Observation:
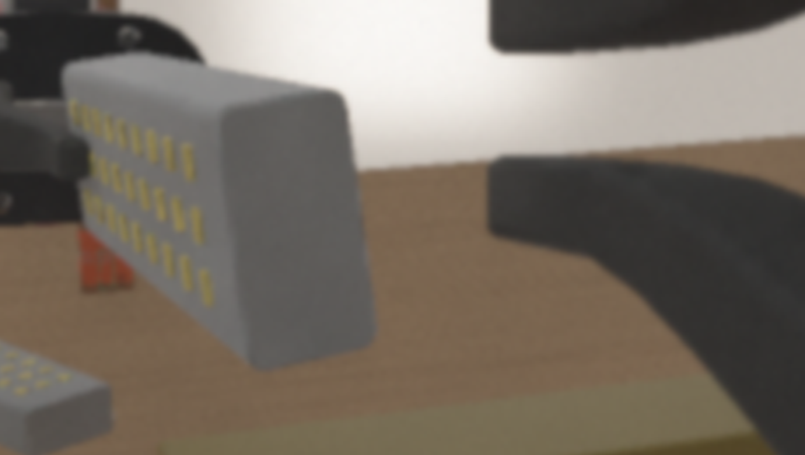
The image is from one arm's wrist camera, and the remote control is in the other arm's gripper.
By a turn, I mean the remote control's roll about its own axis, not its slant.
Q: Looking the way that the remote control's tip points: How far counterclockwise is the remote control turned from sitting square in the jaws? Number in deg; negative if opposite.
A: -7.2
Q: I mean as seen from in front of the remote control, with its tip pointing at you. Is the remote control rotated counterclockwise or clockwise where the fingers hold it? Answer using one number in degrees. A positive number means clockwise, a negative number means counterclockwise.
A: -7.2
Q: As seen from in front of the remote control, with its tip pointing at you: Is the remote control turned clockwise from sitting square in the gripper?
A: No
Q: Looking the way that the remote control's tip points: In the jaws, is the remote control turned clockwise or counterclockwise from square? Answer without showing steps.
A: Clockwise
